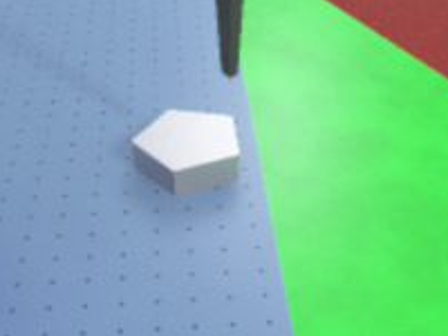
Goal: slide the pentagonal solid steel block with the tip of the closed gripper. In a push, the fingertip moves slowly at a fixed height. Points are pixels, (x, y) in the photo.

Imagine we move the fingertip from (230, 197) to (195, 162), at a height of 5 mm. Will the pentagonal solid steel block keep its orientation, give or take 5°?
Yes.
